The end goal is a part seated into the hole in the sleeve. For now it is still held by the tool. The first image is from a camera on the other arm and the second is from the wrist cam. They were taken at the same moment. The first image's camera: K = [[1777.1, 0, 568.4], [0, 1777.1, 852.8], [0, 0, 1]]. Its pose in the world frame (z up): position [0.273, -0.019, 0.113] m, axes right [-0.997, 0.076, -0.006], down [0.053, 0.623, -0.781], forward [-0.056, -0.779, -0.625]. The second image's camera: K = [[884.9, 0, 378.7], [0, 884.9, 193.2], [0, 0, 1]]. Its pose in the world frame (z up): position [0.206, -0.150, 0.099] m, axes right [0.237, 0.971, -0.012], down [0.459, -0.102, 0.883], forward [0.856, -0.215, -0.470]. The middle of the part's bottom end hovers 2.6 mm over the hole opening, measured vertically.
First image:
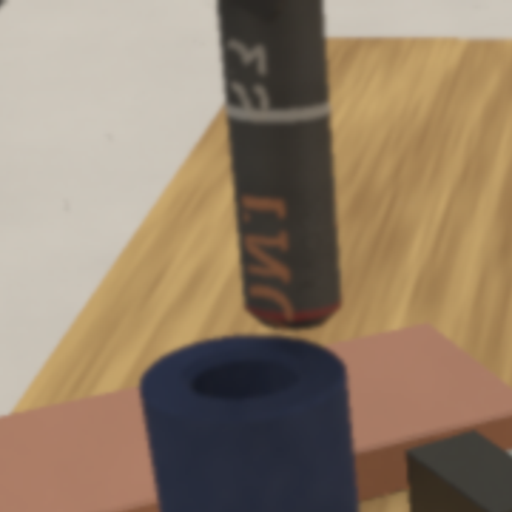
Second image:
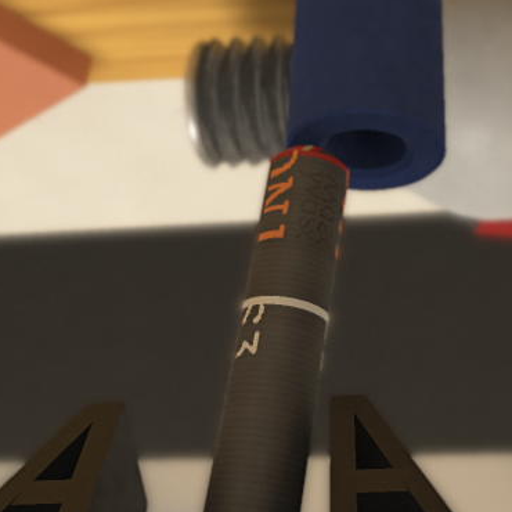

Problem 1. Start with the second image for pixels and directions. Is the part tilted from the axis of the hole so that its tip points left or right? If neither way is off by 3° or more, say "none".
Right
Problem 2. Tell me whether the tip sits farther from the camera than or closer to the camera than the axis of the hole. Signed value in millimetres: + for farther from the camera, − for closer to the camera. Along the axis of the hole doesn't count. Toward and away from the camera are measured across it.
-3.0
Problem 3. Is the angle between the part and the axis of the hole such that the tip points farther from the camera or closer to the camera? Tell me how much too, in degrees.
0°
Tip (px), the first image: (294, 321)
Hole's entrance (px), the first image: (243, 373)
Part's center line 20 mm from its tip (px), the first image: (276, 85)
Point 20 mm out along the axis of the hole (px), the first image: (213, 143)
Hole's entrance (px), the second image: (365, 155)
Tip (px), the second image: (311, 160)
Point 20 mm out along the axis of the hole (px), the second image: (362, 319)
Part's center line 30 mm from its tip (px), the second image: (265, 431)
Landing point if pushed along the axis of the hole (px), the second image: (312, 139)
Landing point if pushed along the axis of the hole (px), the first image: (297, 348)
